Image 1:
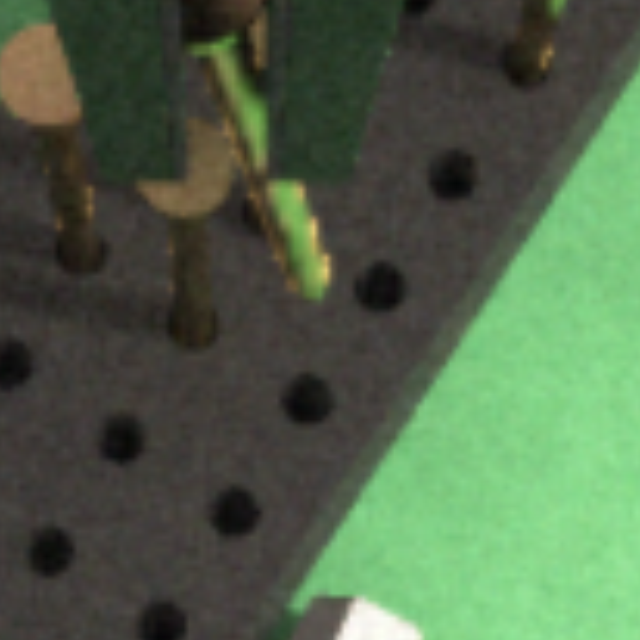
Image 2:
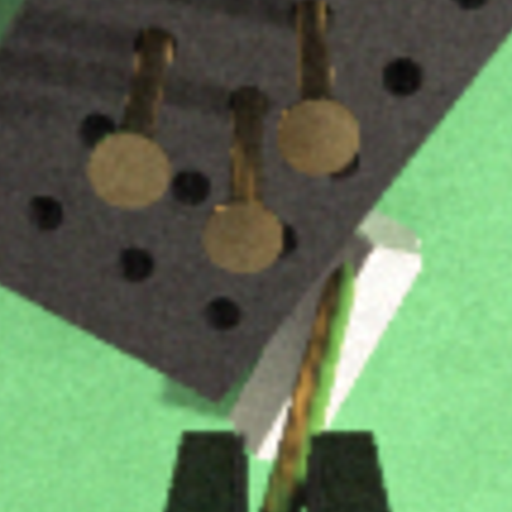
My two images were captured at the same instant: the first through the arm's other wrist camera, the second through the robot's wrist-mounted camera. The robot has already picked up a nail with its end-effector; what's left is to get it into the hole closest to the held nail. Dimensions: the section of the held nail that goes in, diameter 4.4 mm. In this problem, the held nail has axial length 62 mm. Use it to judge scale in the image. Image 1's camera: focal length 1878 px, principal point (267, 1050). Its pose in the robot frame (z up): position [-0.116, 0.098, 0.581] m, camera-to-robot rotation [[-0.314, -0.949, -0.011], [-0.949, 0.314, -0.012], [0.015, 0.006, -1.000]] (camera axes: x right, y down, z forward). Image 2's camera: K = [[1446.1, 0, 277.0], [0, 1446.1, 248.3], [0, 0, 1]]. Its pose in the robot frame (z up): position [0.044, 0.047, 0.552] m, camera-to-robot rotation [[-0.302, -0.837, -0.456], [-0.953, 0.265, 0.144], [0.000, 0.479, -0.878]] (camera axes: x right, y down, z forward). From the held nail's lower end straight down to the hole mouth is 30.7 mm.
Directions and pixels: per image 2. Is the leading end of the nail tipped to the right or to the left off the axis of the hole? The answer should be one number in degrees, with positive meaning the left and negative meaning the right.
-10
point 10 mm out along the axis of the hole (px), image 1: (309, 370)
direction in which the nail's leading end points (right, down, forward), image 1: [0.16, -0.03, 0.99]
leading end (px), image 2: (346, 262)
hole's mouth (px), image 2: (338, 161)
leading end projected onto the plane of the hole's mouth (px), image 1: (305, 400)
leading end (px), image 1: (316, 299)
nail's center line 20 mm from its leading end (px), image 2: (324, 347)
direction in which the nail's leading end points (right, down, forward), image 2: [0.17, -0.49, 0.85]
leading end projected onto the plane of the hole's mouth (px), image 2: (337, 161)
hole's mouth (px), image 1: (306, 400)
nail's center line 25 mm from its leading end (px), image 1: (279, 198)
